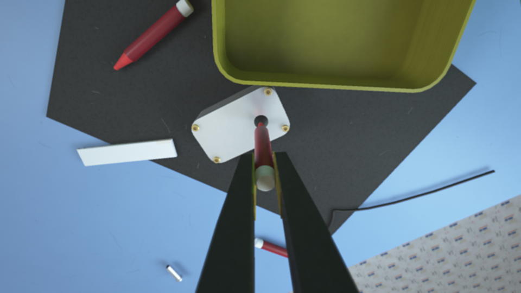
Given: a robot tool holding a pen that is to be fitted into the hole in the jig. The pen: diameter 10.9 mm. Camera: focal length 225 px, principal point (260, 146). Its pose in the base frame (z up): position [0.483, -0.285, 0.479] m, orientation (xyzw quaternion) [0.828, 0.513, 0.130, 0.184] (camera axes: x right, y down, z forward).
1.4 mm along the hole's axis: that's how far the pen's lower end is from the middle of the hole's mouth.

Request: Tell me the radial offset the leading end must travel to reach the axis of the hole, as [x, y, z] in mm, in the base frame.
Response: [0.8, 0.3, 0.0]

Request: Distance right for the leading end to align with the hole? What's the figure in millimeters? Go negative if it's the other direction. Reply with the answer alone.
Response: 0.5

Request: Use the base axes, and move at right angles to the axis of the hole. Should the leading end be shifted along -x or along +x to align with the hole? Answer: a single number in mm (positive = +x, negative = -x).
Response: 0.8

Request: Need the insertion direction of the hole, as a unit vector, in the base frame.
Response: [0.00, 0.00, -1.00]

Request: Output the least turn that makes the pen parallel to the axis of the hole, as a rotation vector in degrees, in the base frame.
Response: [0, 0, 0]

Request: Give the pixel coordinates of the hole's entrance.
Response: (261, 121)

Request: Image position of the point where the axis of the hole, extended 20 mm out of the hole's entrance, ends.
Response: (261, 130)

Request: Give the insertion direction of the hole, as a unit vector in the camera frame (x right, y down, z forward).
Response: [-0.03, -0.44, 0.90]

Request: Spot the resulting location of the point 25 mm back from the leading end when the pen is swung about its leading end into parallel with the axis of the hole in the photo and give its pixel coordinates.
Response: (261, 133)

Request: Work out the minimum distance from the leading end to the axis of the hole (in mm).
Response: 0.8
